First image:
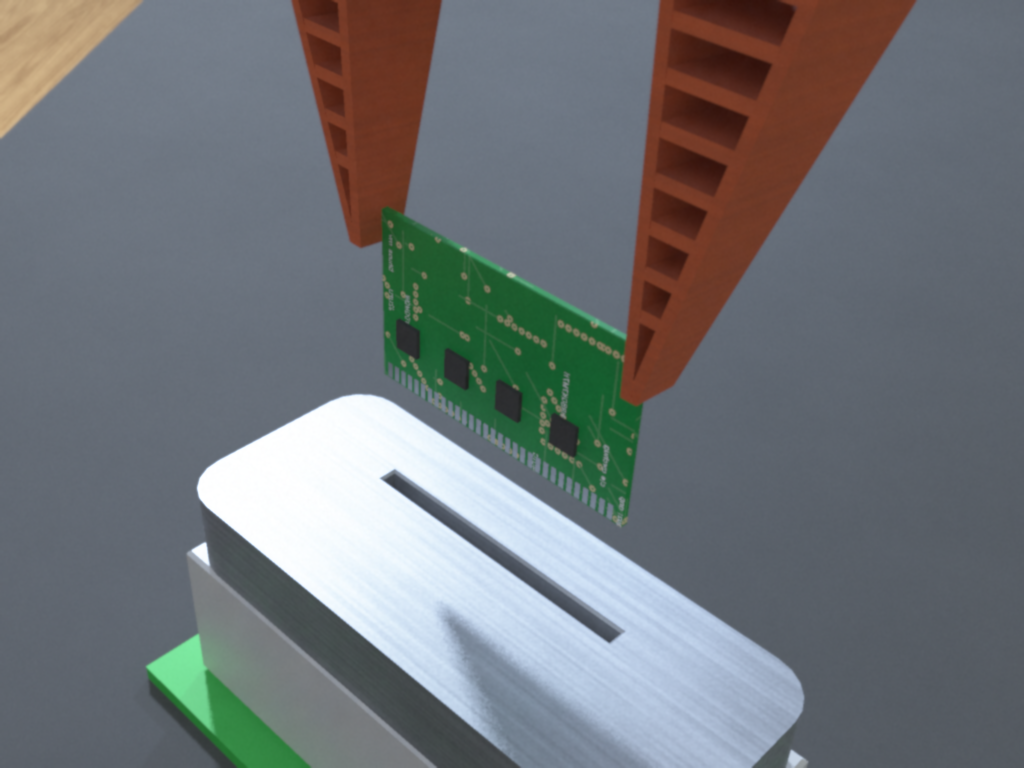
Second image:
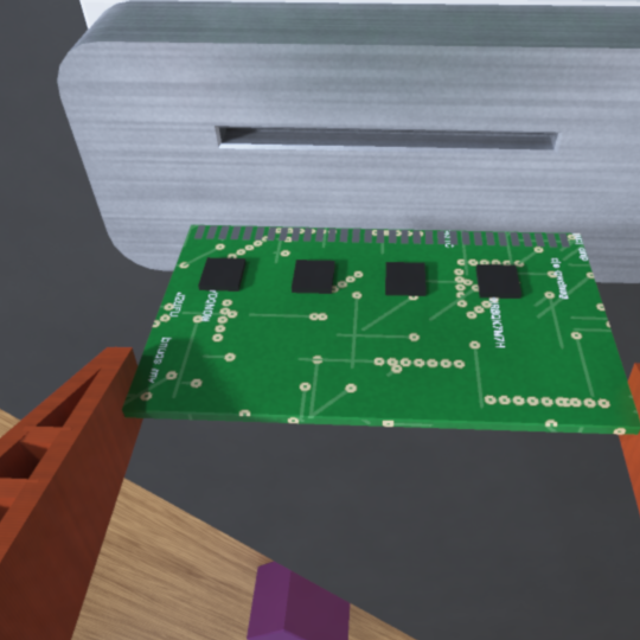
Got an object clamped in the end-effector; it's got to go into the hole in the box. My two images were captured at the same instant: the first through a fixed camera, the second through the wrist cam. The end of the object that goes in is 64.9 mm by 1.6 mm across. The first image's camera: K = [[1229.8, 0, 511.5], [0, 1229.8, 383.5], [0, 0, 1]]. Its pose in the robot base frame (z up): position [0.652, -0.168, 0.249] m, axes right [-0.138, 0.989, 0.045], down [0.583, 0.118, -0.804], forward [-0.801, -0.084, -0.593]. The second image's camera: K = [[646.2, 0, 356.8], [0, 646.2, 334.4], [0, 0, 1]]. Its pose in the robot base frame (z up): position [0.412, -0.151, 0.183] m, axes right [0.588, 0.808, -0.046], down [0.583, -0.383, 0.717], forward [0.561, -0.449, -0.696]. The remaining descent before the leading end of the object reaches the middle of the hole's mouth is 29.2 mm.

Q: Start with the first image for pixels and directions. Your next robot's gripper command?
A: It's lined up and straight, so slide it straight in.
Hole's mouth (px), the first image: (494, 549)
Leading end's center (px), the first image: (497, 444)
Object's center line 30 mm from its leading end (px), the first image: (503, 317)
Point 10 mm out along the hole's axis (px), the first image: (496, 514)
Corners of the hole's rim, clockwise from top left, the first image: (382, 478), (394, 471), (621, 631), (609, 641)
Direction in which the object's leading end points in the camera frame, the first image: [-0.05, 0.80, 0.59]
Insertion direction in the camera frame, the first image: [-0.05, 0.80, 0.59]
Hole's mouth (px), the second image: (386, 140)
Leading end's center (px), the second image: (383, 232)
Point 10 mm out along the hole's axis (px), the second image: (385, 167)
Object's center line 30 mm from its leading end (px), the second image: (379, 365)
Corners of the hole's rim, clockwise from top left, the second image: (218, 128), (558, 134), (554, 151), (220, 145)
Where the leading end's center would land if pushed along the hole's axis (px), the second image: (386, 143)
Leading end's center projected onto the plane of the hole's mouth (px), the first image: (491, 551)
